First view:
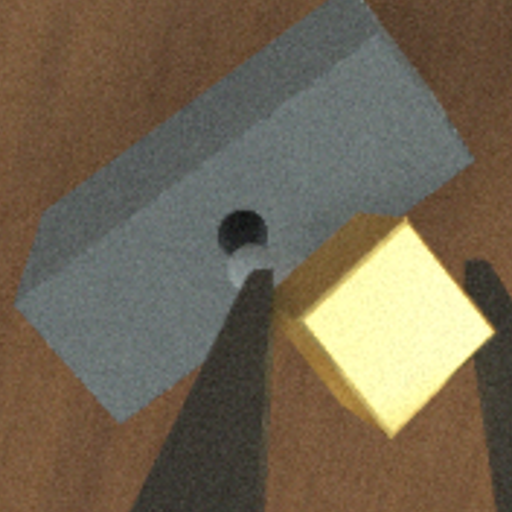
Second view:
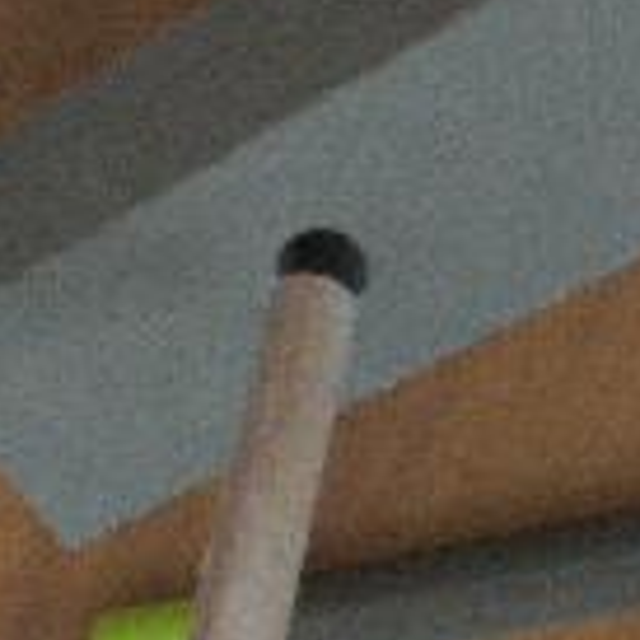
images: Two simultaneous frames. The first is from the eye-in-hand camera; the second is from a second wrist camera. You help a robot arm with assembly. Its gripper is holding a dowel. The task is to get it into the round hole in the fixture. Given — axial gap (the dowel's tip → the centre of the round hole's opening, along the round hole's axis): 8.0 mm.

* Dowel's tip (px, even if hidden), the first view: (250,267)
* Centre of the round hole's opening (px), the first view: (243,234)
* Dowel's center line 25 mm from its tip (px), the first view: (283,281)
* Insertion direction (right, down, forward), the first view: [-0.13, -0.18, 0.98]
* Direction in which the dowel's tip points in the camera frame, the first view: [-0.27, 0.17, 0.95]
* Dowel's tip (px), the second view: (313,297)
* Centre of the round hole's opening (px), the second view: (320,272)
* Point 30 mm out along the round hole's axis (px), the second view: (322,473)
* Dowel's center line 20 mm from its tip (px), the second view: (268,494)
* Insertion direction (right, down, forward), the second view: [0.08, -0.59, 0.80]
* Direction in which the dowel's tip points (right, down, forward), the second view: [0.23, -0.81, 0.53]
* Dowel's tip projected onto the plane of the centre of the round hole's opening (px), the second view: (313,250)
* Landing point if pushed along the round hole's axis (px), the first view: (248,246)
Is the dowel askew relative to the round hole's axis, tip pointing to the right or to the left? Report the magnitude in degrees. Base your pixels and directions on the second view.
10.2 deg right
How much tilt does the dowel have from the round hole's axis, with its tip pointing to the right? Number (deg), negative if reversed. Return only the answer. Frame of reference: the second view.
10.2
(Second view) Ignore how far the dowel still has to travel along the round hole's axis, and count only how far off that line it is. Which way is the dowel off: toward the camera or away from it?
Toward the camera, 2 mm.
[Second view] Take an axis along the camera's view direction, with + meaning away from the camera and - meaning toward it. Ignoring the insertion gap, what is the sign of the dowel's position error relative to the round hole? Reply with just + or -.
-
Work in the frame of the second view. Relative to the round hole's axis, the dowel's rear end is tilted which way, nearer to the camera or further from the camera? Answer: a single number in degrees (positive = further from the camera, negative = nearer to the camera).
19.5
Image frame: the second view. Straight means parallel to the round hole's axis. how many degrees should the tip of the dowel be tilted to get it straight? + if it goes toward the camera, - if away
-19.5°
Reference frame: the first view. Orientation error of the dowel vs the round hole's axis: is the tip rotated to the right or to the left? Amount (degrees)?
10.0 deg left
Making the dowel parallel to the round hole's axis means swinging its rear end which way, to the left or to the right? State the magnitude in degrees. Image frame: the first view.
10.0 deg left
